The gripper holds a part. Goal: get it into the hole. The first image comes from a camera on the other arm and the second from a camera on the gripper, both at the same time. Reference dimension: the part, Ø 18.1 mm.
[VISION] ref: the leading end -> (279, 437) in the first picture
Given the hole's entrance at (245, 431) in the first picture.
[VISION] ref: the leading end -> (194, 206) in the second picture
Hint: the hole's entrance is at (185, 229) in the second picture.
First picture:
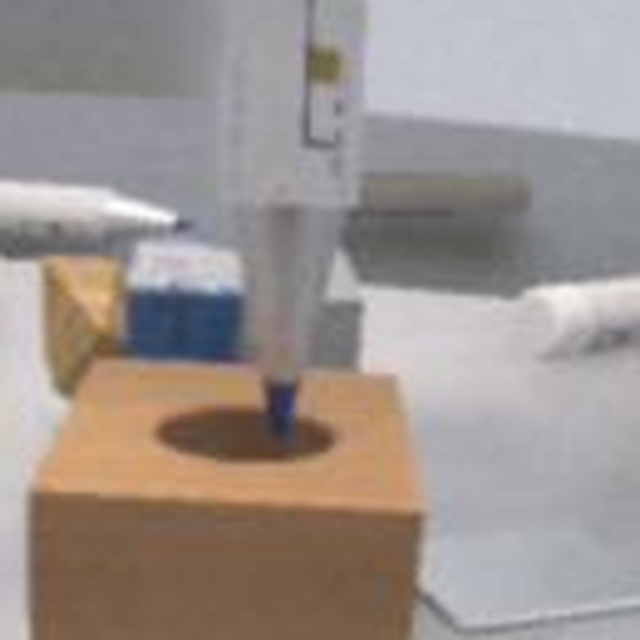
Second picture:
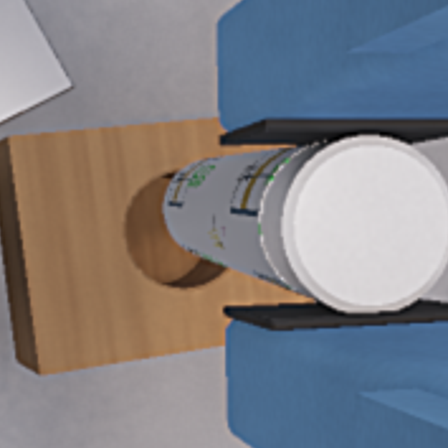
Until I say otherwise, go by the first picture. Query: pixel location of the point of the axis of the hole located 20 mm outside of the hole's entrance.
(252, 282)

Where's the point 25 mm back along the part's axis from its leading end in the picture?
(286, 244)

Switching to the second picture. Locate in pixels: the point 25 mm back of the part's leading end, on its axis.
(210, 207)

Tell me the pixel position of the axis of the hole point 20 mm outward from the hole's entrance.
(211, 229)

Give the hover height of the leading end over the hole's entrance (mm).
0

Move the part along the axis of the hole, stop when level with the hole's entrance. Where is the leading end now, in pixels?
(193, 206)

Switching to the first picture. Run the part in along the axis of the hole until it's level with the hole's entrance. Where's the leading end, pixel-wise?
(279, 438)

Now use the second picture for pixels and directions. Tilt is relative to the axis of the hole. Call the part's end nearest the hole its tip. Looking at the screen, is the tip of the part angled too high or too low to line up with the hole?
Too high

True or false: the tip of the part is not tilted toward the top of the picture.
False

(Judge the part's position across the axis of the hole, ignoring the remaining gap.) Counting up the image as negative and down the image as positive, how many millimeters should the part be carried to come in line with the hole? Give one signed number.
+5 mm

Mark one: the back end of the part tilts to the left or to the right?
left

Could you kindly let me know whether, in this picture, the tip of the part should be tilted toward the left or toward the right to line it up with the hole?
The tip should be tilted toward the left.

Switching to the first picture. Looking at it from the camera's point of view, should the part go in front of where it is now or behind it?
behind

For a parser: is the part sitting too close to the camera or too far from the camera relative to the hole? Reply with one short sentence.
It is too close to the camera.

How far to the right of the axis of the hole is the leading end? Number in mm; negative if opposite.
5

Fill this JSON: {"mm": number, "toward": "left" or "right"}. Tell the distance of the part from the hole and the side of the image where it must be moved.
{"mm": 5, "toward": "left"}
